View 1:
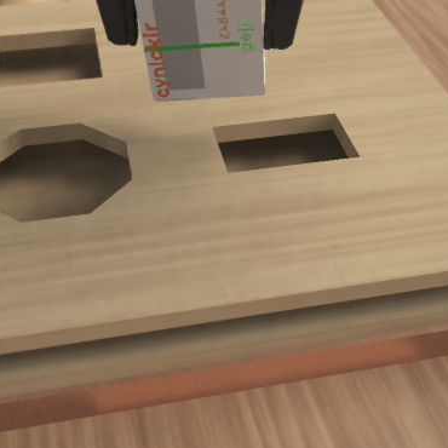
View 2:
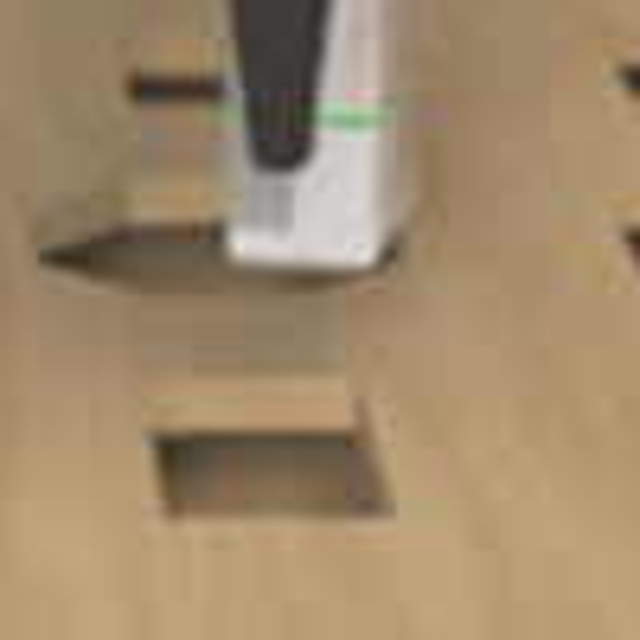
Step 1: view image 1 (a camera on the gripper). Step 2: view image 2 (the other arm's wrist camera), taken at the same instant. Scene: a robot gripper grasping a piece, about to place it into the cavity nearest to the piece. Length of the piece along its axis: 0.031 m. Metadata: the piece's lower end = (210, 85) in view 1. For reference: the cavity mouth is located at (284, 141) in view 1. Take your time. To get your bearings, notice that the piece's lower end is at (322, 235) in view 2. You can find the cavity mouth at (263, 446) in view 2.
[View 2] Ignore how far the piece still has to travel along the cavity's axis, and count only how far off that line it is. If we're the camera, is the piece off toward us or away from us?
away from us

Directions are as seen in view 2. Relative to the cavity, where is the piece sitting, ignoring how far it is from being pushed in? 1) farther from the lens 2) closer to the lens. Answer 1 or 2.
1

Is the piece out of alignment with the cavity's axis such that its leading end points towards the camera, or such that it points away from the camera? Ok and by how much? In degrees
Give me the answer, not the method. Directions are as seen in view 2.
towards, 6°

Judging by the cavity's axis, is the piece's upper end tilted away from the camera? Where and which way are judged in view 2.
yes

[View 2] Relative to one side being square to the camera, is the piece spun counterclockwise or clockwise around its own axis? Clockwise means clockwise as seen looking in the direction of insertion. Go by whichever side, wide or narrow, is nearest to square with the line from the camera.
clockwise

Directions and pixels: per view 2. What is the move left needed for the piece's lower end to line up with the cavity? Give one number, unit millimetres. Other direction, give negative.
4.1

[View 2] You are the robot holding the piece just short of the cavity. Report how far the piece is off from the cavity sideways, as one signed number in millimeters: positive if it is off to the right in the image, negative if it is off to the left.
+4.1 mm

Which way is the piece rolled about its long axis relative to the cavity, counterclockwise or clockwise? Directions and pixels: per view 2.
clockwise
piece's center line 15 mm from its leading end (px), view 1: (202, 12)
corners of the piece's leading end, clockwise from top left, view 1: (162, 76), (261, 70), (261, 95), (158, 101)
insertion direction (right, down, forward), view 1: [-0.01, 0.68, 0.73]
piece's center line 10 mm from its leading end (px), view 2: (325, 106)
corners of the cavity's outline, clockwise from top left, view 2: (140, 380), (356, 378), (398, 518), (163, 520)
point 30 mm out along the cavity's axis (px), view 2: (270, 59)
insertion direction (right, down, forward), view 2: [0.03, 0.95, 0.32]
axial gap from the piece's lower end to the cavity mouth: 11.5 mm
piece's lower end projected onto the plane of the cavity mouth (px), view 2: (319, 375)
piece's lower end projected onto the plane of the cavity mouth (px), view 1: (211, 134)
